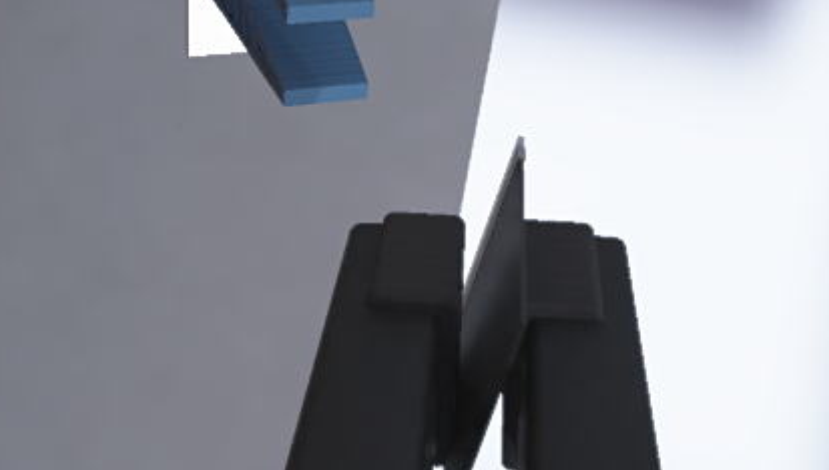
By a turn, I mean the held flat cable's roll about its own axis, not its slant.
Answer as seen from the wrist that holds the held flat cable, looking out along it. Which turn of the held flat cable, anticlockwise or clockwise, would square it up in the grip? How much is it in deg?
Anticlockwise, 15.8 degrees
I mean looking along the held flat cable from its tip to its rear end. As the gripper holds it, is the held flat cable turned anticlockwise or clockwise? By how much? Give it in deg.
Anticlockwise, 15.8 degrees
